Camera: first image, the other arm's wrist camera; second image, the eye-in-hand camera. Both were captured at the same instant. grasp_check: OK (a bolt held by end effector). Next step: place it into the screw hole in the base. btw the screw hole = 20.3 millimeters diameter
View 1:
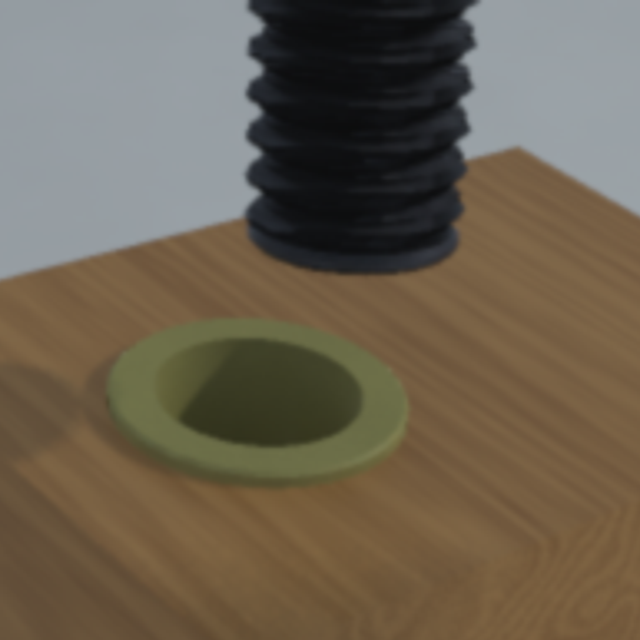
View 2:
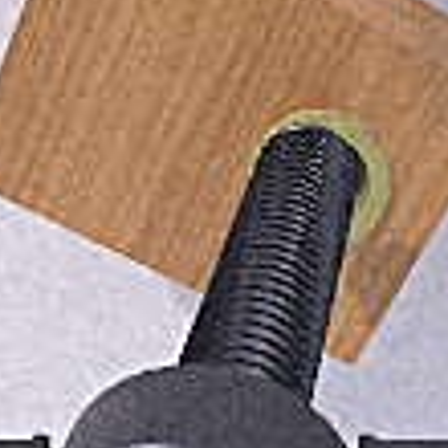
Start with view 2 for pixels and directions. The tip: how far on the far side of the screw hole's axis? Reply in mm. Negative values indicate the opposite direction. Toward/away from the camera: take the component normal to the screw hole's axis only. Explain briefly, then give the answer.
View 2: tip at (308,172), screw hole at (319,184)
View 1: tip at (352,242), screw hole at (259,390)
Let g be the gap along the axis, d the offset away from view 2's camera, and s the offset to the right in view 2
s ≈ -2.2 mm
In view 2 it looks -2.2 mm out along the axis: 0.3 g + 0.95 d + 0.01 s = -2.2
In view 1 it looks 13.5 mm out along the axis: 0.87 g + 0.2 d - 0.45 s = 13.5
Solving: g = 16.1 mm, d = -7.4 mm
=> -7.4

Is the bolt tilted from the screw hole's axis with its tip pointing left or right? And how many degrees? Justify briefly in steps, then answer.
Tip at (308,172)
50 mm back along its center line: (271,296)
If it were straight, that would be at (306,267)
The difference has a component of 35.1 px left
At about 6.4 px/mm, that's 35.1 / 6.4 = 5.5 mm
Its tail end leans asin(5.5 / 50) = 6° that way, so its tip points right
=> Right, 6°

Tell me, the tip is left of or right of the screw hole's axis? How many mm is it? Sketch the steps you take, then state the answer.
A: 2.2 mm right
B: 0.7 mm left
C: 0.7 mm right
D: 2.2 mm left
Tip at (308,172), screw hole at (319,184)
Gap along the axis ≈ 16.1 mm
Pushed straight in, it lands at (309,148)
Its miss has a component of 10.8 px left
Scale that way ≈ 4.97 px/mm
Offset = 10.8 / 4.97 = 2.2 mm
=> D

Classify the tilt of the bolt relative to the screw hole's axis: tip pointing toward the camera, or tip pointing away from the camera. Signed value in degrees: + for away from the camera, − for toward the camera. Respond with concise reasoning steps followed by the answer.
If it were straight, the bolt would be seen about 17° from end-on
It's seen about 24° from end-on
Its tail end leans 24 - 17 = 7° away from the camera, so its tip points toward the camera
=> -7

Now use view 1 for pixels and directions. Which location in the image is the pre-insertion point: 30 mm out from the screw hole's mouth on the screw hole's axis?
(279,72)

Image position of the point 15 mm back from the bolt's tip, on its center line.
(360,64)

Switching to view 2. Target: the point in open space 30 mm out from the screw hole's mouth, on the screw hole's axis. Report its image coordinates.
(319,234)

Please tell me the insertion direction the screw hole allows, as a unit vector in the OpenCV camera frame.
[0.00, -0.51, 0.86]

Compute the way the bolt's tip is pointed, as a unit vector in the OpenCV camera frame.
[0.11, -0.59, 0.80]

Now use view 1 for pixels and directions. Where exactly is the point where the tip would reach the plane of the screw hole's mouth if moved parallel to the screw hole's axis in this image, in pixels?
(337,402)
